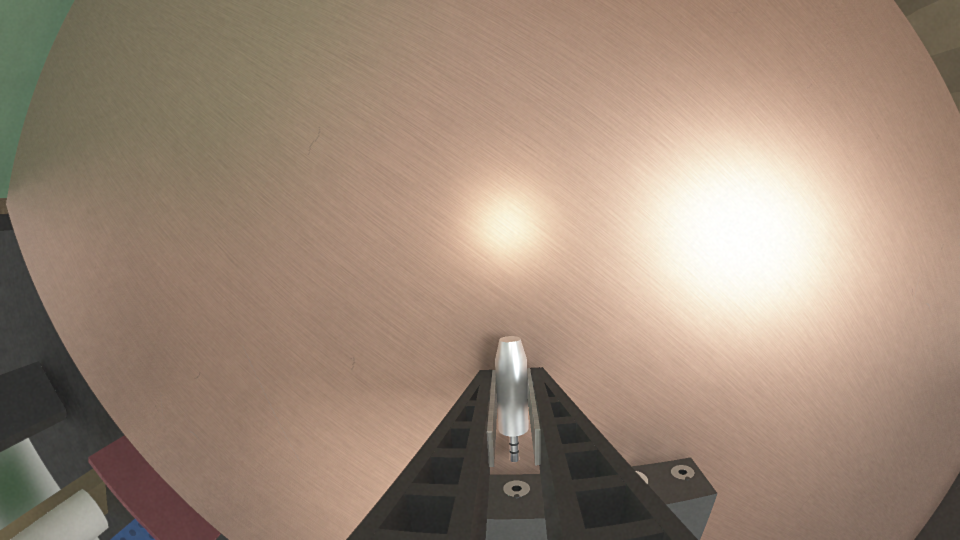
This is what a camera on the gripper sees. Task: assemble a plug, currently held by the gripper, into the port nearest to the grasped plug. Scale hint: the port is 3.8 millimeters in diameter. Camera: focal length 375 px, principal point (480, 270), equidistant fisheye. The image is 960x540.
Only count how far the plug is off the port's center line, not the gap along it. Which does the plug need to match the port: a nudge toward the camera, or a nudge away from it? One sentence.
It needs a nudge toward the camera.

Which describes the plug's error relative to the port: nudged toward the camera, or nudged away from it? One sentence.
It's nudged away from the camera.

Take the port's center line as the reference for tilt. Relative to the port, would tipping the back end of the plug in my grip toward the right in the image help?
Yes

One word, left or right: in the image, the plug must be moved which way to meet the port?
right

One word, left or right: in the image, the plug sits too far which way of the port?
left

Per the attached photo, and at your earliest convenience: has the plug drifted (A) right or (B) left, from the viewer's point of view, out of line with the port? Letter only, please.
B
